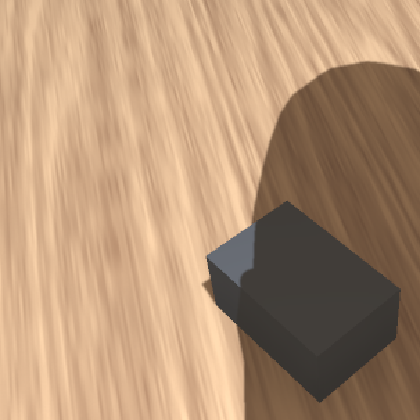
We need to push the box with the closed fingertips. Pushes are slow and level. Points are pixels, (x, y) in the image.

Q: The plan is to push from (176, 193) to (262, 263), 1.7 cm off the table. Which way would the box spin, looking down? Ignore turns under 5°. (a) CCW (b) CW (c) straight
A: c
